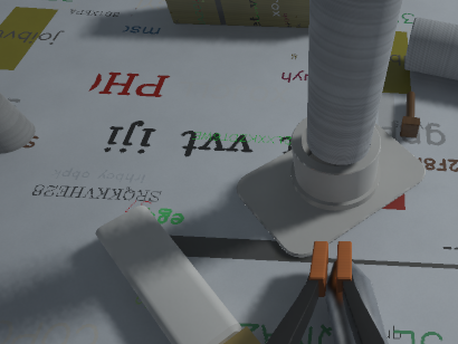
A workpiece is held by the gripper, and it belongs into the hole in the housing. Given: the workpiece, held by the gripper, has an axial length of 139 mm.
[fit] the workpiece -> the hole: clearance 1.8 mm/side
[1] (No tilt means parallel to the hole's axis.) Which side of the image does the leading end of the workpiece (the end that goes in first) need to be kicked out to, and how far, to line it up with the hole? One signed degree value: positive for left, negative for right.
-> -4.6°
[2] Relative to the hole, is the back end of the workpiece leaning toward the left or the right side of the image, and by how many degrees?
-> Toward the right side, 4.6 degrees
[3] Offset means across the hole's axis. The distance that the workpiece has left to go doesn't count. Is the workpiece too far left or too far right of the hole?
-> right
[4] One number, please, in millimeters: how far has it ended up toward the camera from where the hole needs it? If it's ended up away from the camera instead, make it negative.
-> +4.9 mm
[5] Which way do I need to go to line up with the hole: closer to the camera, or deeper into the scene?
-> Deeper into the scene.
